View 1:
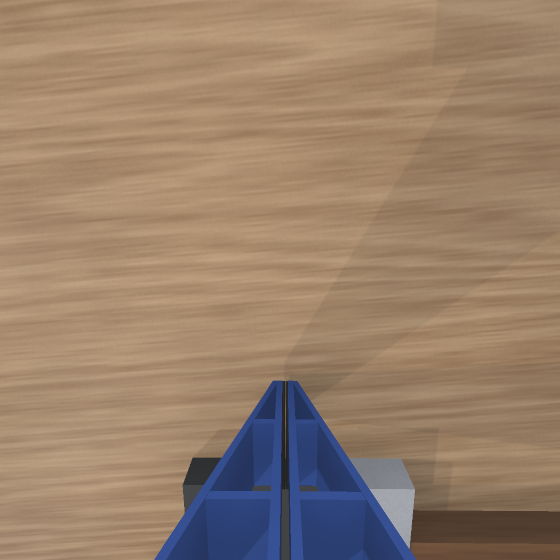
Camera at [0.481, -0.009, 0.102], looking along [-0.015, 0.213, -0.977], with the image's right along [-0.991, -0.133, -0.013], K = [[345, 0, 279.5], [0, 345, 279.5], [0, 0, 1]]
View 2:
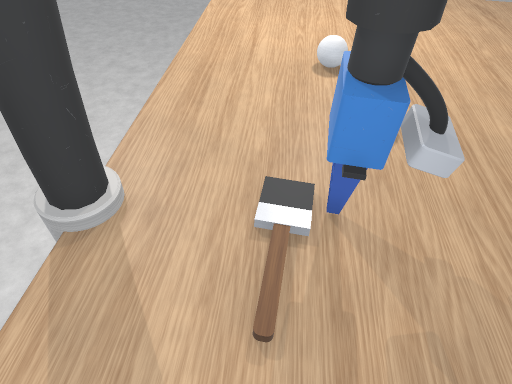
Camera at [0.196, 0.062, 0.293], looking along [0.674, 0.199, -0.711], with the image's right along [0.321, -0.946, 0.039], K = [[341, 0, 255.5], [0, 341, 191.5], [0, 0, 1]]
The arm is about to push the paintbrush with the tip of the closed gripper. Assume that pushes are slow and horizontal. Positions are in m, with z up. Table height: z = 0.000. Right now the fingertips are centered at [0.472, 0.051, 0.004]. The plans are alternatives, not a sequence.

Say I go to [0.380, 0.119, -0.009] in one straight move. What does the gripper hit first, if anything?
The paintbrush

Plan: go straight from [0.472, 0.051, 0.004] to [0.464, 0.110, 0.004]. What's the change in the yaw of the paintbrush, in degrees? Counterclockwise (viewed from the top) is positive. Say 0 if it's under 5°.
20

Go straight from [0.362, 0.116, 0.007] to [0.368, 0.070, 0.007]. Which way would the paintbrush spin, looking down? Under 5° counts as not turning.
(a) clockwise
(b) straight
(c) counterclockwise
c

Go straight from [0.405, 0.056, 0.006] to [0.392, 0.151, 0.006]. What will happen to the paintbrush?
It slides, and turns clockwise by about 45° (seen from above).

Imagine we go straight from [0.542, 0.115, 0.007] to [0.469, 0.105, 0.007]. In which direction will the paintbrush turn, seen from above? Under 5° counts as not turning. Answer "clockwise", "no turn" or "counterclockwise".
no turn

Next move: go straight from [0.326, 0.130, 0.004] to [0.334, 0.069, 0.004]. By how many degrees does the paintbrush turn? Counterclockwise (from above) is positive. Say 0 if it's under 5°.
15

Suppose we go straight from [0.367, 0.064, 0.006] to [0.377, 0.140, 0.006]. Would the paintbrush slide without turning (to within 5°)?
No.

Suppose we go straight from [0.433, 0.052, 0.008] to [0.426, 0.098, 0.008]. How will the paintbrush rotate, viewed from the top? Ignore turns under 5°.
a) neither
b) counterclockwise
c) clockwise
a

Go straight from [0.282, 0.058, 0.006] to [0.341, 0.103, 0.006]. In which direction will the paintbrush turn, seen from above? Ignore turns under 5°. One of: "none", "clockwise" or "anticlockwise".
clockwise

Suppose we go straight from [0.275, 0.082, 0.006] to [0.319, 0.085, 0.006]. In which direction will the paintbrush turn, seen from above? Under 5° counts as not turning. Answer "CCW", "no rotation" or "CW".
no rotation

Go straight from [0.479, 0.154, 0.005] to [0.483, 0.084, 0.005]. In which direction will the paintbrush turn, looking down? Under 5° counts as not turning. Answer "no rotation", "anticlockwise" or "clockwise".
clockwise

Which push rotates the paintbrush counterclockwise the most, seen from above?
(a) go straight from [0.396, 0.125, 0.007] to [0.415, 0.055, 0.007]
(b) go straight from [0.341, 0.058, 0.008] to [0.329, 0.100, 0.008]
(a)
